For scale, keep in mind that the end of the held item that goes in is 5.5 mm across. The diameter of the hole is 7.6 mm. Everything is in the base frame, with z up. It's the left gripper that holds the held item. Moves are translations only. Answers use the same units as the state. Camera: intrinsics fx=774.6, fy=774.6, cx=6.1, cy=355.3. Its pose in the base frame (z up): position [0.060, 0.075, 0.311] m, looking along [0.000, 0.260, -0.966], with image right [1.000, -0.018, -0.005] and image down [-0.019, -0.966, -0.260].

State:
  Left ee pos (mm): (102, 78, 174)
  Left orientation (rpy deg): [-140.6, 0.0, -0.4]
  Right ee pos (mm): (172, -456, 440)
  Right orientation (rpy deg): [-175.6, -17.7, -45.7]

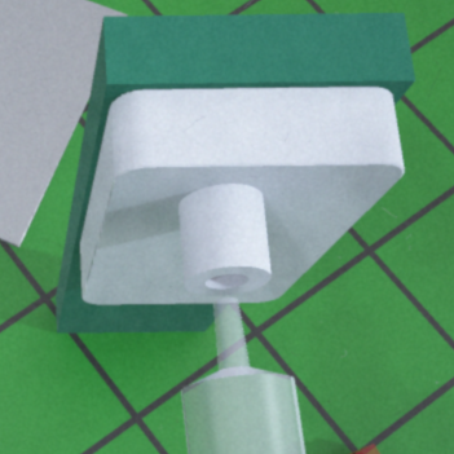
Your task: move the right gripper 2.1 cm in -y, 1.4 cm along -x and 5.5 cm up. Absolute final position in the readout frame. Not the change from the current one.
(158, -477, 495)
